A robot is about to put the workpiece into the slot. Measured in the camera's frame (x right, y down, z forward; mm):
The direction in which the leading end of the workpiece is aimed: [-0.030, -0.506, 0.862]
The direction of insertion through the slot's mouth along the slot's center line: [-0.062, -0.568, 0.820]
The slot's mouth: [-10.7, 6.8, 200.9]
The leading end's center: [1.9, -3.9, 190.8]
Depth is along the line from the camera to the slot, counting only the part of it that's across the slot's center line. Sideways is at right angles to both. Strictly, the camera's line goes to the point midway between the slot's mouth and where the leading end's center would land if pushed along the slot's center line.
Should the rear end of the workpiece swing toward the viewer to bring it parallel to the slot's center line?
no
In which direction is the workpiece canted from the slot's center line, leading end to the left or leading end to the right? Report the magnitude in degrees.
right, 2 deg
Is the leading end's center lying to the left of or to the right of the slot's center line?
right
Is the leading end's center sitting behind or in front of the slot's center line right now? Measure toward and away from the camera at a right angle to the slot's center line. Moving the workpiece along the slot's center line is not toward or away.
in front
